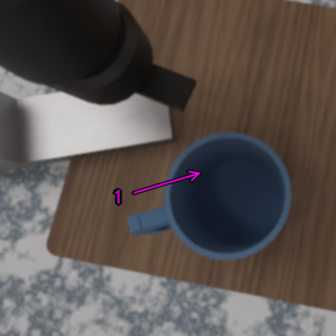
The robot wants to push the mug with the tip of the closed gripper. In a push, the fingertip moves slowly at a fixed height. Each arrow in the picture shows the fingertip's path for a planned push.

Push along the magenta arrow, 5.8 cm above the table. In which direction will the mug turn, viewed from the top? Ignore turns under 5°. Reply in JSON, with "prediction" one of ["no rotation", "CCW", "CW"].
{"prediction": "CW"}
